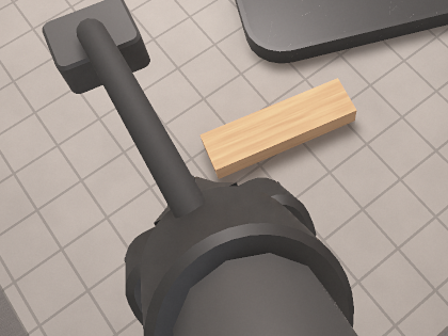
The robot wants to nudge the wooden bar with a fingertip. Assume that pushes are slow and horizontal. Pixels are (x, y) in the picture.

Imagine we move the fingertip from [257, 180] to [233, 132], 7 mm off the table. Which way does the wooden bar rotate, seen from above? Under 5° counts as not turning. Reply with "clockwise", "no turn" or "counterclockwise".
clockwise
